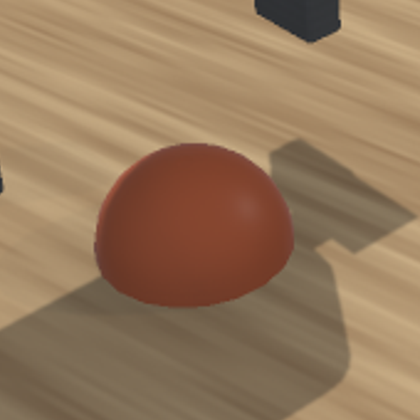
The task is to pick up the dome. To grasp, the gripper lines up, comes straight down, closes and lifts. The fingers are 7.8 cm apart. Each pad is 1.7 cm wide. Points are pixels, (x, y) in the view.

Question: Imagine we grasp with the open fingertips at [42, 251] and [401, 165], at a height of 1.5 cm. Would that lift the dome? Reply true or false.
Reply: false
